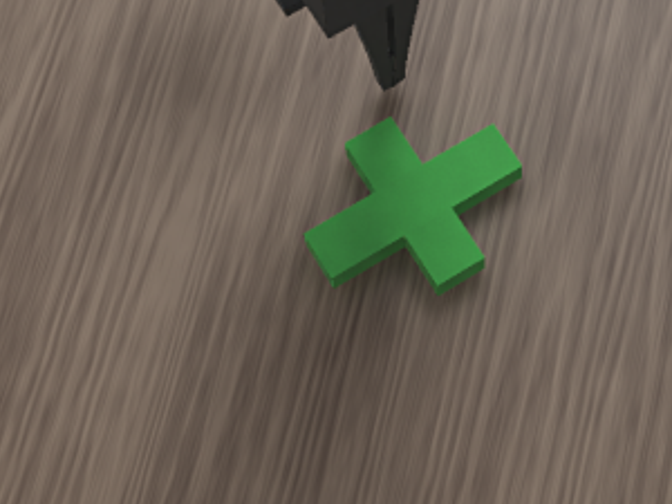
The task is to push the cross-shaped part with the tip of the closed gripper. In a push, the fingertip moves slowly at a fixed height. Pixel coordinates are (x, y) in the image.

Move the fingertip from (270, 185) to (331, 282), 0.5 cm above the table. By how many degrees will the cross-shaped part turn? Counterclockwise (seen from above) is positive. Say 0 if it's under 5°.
24

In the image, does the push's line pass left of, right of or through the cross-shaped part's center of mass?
Left of it

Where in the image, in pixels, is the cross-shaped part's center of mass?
(414, 205)

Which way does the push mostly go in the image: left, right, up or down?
down
